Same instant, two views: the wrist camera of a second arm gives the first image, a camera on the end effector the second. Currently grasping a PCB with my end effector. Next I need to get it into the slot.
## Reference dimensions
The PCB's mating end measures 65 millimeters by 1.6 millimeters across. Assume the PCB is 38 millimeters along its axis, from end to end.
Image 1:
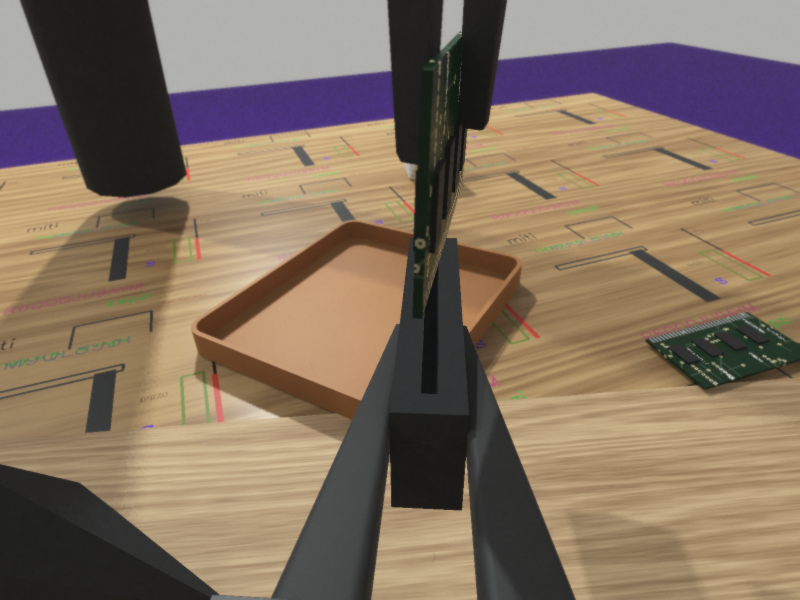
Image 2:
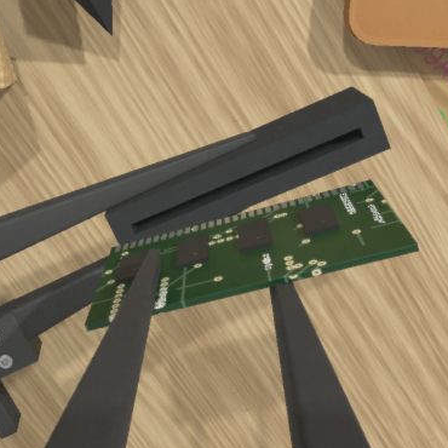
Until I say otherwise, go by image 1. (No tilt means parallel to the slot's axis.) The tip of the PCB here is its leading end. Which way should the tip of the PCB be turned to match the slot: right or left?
Right
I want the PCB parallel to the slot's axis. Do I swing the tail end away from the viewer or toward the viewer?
away
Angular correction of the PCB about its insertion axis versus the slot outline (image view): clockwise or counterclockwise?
counterclockwise
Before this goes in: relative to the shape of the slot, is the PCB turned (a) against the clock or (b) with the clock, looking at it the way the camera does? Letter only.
b
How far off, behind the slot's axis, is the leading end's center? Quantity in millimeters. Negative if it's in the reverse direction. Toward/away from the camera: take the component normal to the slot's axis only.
-4
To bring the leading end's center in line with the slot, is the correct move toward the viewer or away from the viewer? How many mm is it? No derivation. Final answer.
4 mm away
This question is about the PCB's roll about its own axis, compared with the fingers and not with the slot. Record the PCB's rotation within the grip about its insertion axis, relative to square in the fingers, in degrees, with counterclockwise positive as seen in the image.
+17.2°
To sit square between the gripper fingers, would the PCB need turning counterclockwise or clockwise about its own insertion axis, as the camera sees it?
Clockwise
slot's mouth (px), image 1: [431, 302]
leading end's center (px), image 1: [442, 236]
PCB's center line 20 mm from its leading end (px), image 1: [449, 142]
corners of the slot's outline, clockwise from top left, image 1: [427, 245], [438, 245], [438, 394], [420, 393]
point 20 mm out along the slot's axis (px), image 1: [433, 223]
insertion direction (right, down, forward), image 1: [0.01, 0.86, 0.50]
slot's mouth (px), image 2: [243, 182]
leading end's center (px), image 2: [237, 217]
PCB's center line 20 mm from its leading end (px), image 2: [241, 250]
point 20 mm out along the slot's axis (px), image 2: [249, 205]
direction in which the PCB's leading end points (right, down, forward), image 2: [0.06, -0.35, 0.93]
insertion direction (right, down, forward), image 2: [0.05, -0.32, 0.95]
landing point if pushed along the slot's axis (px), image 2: [233, 194]
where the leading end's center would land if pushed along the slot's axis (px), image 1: [440, 311]
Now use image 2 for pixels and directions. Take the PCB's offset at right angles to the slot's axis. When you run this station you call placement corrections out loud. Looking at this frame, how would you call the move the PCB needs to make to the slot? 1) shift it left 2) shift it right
2
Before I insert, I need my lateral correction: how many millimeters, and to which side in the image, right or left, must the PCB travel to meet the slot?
3 mm, right
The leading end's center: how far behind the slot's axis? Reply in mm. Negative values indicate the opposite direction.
3
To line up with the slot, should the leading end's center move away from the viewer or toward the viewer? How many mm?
3 mm toward
